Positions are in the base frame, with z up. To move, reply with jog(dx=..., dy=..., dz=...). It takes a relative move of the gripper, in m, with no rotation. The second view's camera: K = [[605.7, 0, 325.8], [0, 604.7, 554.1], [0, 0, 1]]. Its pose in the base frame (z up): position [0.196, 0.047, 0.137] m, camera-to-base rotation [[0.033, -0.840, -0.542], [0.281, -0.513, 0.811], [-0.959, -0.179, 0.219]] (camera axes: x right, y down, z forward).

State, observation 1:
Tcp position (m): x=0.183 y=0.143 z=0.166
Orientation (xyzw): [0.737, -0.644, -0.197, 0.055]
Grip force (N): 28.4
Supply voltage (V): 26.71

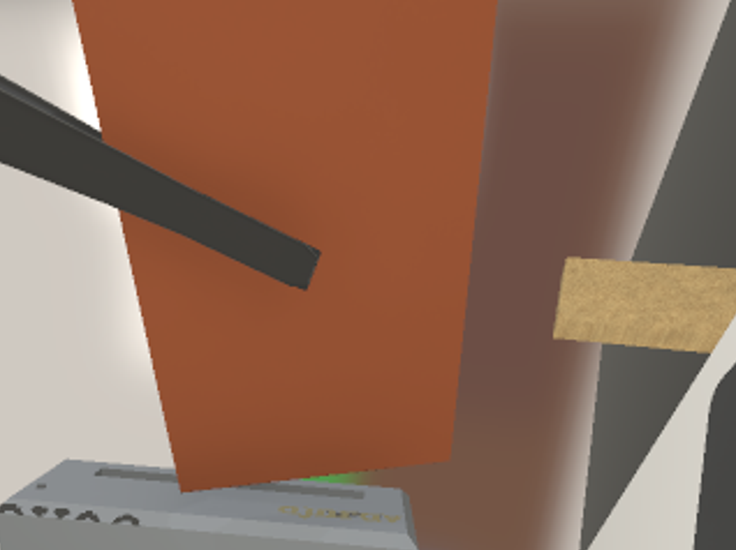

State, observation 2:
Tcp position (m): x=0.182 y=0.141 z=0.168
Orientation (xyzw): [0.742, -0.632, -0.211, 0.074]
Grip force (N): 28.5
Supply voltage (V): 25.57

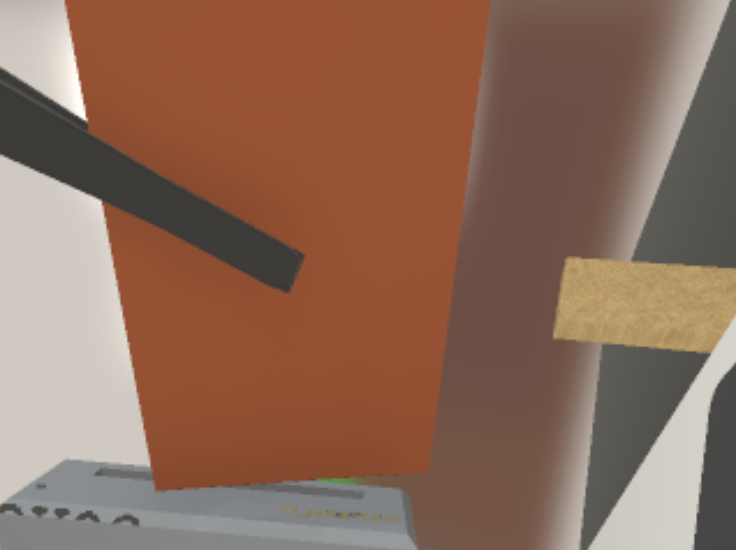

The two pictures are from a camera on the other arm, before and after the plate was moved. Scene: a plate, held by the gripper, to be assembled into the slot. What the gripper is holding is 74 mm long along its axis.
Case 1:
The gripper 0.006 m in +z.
jog(dx=0.000, dy=0.000, dz=0.006)

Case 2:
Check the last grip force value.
28.5 N
